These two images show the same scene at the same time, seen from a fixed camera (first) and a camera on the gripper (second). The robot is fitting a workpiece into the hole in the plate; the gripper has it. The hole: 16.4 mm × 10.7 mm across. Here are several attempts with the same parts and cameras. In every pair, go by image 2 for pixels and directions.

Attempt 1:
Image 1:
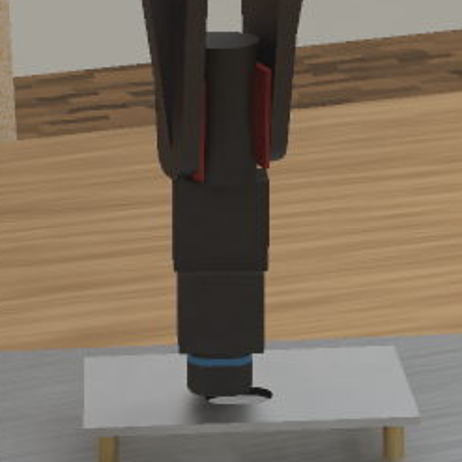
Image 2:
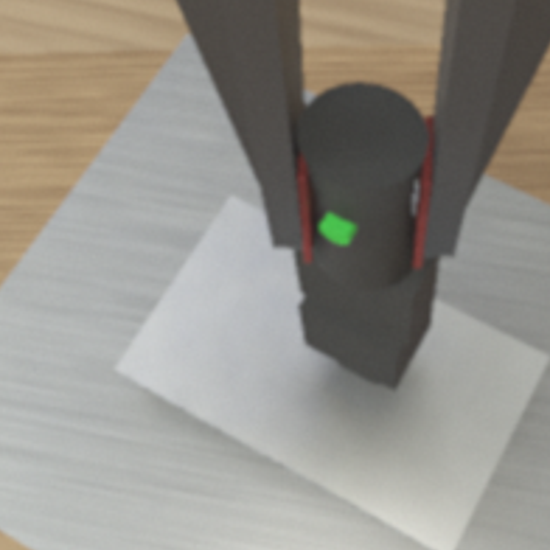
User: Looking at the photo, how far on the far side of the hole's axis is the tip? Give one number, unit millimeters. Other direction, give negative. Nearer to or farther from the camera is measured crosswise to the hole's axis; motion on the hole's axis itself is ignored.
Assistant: -4
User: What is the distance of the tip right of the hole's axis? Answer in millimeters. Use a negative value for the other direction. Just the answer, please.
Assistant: 3
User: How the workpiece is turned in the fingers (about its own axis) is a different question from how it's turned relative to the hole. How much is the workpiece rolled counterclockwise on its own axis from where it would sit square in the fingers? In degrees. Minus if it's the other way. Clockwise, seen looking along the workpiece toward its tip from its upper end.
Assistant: -25
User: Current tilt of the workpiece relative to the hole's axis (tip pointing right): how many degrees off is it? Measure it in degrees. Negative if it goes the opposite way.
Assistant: 1
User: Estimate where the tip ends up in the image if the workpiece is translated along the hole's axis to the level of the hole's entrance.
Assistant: [368, 358]
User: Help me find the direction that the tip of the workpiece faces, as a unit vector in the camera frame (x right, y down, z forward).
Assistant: [0.04, 0.43, 0.90]
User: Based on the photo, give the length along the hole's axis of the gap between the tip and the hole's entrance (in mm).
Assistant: 1 mm

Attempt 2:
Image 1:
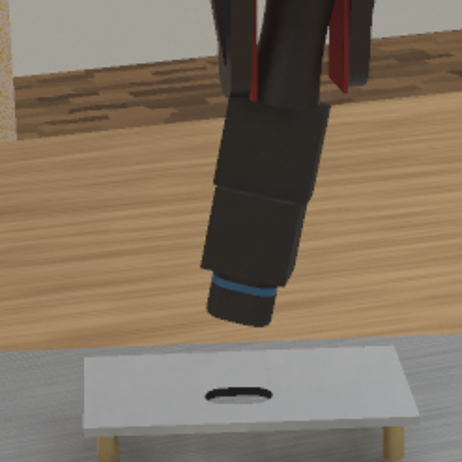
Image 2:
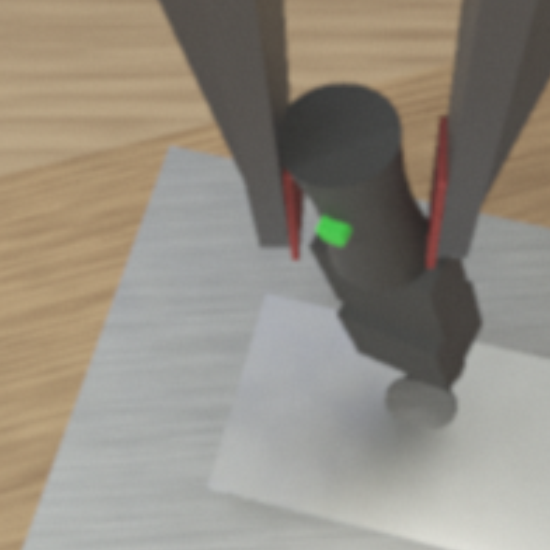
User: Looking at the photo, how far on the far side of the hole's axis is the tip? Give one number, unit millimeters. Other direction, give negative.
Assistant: 3
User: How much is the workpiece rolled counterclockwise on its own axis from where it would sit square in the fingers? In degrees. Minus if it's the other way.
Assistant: -25
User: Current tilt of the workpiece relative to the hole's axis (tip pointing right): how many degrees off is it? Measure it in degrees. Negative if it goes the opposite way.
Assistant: 12
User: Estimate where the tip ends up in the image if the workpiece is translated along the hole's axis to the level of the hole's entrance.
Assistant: [423, 389]
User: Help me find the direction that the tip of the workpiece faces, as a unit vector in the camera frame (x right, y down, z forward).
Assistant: [0.22, 0.44, 0.87]
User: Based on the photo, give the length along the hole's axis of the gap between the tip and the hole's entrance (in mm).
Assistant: 21 mm
